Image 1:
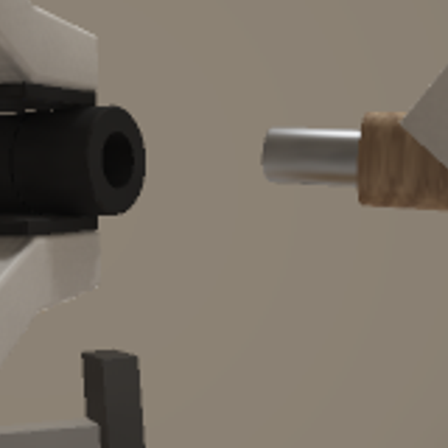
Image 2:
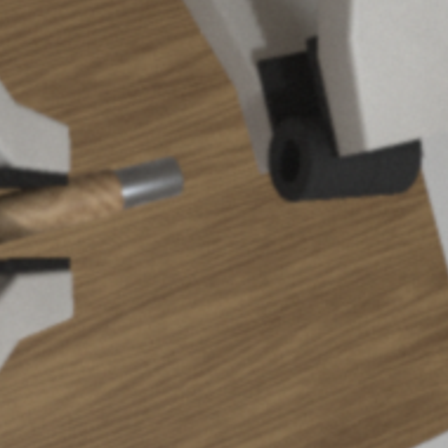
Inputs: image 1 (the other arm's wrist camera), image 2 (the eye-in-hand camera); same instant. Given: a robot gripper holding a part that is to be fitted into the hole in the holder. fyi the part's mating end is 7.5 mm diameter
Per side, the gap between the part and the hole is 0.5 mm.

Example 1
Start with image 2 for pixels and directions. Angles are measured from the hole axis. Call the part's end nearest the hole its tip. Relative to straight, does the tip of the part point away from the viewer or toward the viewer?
toward

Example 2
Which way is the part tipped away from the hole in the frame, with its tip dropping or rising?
rising

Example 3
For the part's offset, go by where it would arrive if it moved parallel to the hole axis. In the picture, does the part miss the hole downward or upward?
It misses downward in the picture.

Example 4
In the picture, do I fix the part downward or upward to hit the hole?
Fix it upward in the picture.
